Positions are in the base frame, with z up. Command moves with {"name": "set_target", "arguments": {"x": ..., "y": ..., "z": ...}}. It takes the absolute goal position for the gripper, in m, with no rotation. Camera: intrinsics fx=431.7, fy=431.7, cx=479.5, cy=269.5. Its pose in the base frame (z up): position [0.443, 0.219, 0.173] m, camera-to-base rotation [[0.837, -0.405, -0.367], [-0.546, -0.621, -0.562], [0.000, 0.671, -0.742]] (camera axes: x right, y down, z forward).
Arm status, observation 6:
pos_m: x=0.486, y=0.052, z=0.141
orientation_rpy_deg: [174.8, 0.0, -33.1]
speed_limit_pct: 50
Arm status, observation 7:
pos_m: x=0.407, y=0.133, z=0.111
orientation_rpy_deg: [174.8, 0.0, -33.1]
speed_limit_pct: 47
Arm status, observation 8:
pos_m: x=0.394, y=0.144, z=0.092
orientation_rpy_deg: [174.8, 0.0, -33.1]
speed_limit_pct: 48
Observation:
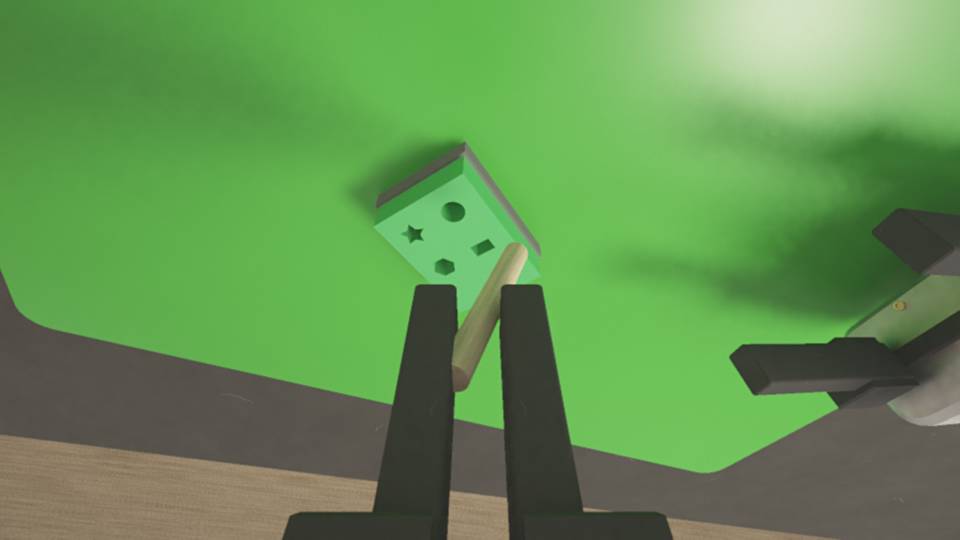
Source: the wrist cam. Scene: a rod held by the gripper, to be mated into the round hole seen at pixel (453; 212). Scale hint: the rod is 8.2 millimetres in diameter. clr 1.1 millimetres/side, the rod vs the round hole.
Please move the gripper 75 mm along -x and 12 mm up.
{"name": "set_target", "arguments": {"x": 0.319, "y": 0.144, "z": 0.104}}

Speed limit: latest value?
48%

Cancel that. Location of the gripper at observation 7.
x=0.407, y=0.133, z=0.111

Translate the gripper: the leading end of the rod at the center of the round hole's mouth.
{"name": "set_target", "arguments": {"x": 0.370, "y": 0.151, "z": 0.057}}
